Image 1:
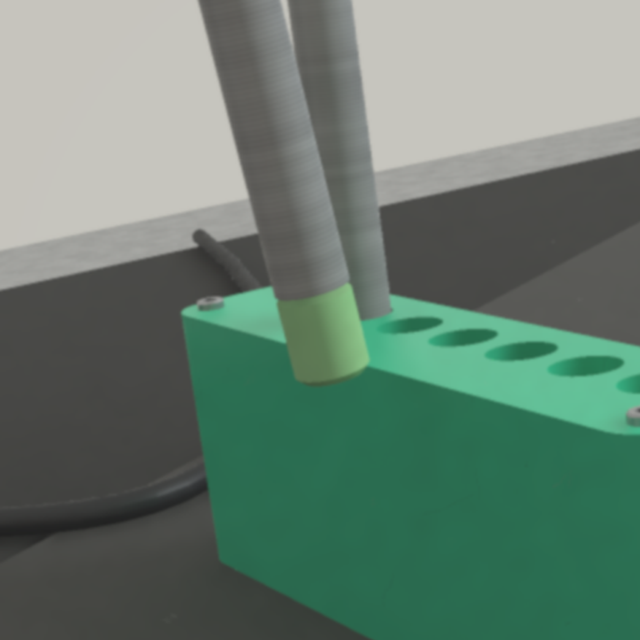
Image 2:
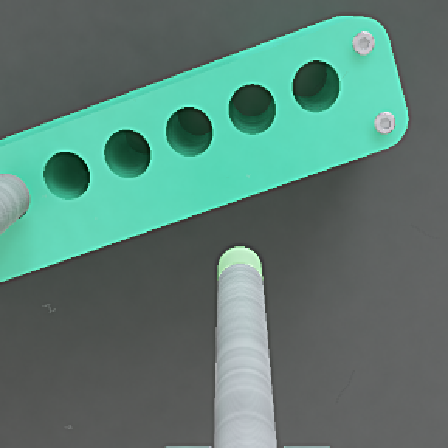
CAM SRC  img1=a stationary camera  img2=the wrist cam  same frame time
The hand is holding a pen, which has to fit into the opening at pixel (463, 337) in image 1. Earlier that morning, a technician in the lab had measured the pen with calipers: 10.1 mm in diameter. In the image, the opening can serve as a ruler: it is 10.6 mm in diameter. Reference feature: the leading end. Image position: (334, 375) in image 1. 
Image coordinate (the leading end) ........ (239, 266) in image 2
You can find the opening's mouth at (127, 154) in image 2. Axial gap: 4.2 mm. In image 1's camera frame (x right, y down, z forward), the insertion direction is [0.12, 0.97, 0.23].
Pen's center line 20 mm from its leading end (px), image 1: (297, 231)
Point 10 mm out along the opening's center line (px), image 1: (455, 272)
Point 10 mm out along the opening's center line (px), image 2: (122, 160)
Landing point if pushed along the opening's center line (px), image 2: (239, 262)
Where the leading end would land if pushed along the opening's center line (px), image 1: (338, 405)
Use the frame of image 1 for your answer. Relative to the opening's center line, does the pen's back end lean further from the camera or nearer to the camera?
Nearer
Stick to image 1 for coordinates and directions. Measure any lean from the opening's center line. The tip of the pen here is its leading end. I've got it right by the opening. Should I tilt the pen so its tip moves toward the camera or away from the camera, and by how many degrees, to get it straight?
Tip toward the camera, 2.4°
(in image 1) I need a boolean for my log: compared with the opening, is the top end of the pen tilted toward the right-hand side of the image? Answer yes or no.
no
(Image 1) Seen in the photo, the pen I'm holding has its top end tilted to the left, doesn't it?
Yes
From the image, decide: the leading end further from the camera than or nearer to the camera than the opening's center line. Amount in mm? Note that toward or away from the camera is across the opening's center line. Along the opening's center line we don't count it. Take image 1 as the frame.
Nearer, 29.8 mm
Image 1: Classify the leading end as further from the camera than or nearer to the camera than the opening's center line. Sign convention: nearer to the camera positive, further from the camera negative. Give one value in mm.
29.8
